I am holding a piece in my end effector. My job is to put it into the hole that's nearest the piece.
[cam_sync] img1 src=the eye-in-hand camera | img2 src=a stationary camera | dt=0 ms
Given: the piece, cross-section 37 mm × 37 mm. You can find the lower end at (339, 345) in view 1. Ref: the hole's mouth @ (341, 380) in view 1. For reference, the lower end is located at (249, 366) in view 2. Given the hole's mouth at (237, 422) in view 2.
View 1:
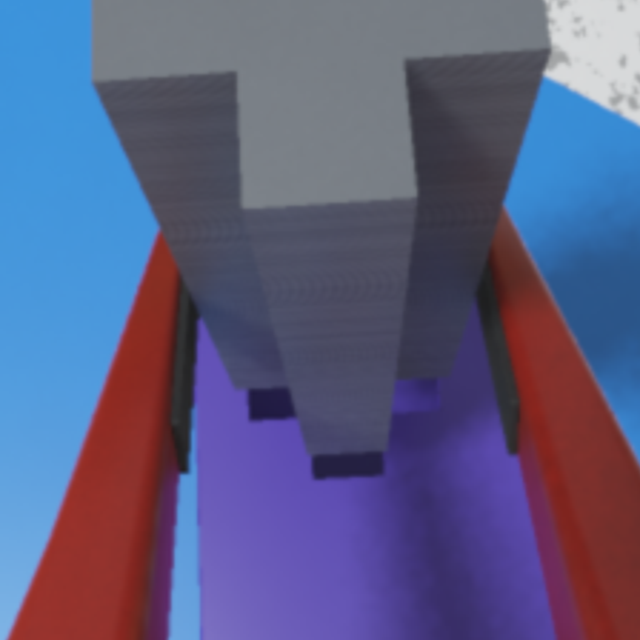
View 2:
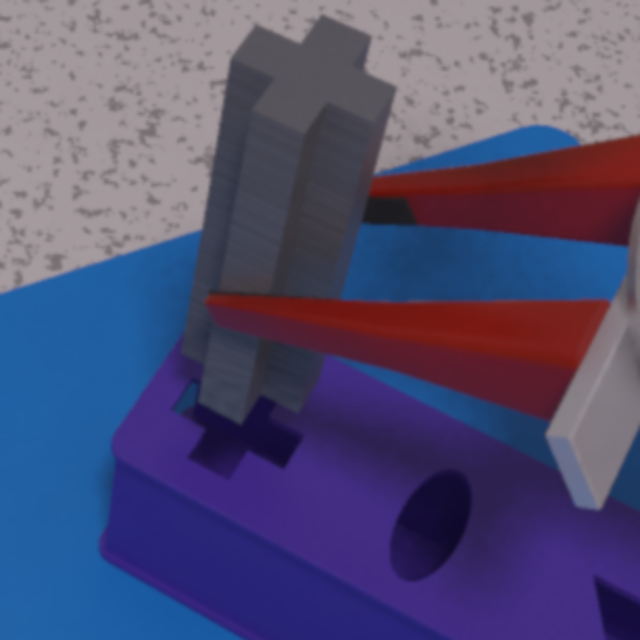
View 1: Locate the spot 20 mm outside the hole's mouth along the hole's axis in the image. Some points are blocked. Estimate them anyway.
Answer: (340, 357)

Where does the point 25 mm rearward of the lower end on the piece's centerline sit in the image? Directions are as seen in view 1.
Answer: (336, 307)

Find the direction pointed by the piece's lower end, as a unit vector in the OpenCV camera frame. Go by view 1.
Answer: [0.07, 0.38, 0.92]

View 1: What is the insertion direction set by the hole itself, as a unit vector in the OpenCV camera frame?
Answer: [0.07, 0.38, 0.92]

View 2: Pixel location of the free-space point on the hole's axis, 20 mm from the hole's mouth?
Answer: (245, 384)

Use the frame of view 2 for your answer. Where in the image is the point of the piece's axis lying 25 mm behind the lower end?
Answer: (261, 314)

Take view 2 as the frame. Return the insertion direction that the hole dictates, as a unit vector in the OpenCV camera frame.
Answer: [-0.02, 0.67, 0.74]

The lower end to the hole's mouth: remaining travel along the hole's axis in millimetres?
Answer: 29.7 mm

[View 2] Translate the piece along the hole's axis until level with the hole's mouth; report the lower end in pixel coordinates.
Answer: (237, 422)

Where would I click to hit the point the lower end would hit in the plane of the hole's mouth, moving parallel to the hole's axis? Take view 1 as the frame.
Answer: (341, 381)

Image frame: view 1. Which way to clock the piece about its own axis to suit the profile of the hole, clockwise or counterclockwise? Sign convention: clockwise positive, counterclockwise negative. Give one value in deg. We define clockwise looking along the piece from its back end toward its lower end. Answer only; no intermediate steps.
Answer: 0
